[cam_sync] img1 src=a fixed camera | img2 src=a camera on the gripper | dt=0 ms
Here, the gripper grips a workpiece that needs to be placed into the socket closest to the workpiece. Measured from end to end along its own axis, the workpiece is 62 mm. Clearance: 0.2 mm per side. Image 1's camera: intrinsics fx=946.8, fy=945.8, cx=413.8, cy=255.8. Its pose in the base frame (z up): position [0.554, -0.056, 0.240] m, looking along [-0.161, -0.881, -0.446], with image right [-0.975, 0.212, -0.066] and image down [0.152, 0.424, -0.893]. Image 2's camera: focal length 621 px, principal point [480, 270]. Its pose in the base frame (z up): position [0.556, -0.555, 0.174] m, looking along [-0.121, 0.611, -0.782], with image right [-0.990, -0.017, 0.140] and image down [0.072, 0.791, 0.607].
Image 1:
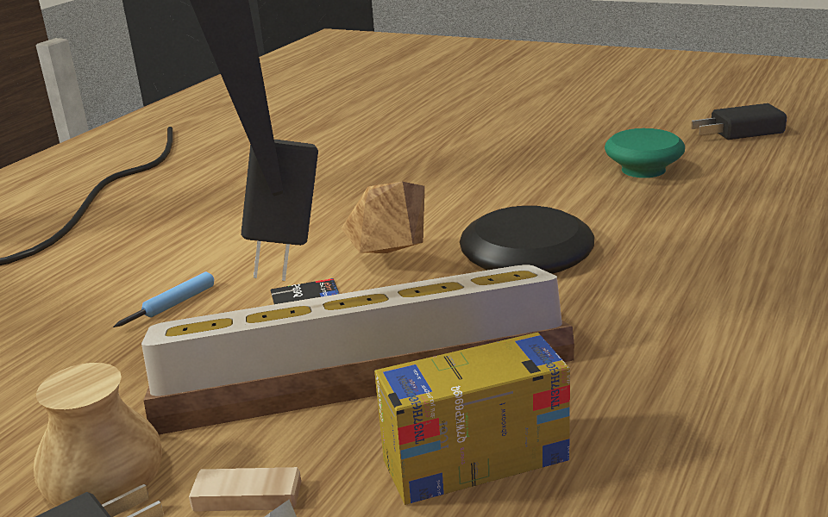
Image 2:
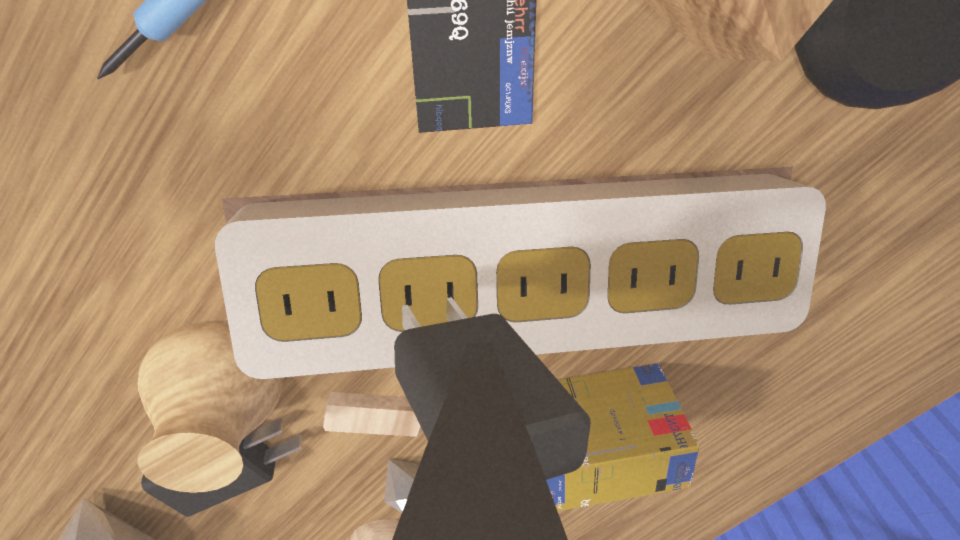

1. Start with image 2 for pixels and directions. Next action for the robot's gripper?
Swing the workpiece's back end 14° left and 9° towards the camera, pivoting on its tip. Shift the workpiece 1 mm right and 2 mm away from the camera. Then slide it straight in.
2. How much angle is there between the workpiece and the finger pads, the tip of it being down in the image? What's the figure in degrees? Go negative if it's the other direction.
-7
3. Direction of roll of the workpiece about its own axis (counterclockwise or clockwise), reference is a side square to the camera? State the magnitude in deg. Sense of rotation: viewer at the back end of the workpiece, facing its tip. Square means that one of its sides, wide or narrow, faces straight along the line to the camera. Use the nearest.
Clockwise, 28°
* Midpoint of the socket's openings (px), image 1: [278, 314]
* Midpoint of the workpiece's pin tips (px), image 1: [269, 278]
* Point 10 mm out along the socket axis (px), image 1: [275, 292]
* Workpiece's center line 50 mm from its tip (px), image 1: [281, 169]
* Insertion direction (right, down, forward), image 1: [0.13, 0.98, 0.15]
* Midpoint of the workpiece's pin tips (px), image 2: [426, 311]
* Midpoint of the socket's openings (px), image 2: [429, 293]
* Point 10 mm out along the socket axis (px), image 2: [431, 306]
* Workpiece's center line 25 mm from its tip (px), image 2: [459, 359]
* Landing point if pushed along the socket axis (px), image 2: [423, 289]
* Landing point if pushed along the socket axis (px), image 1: [274, 314]
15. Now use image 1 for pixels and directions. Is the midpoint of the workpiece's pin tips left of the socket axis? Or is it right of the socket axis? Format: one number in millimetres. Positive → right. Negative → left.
-2
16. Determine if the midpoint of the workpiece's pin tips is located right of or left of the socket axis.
Left
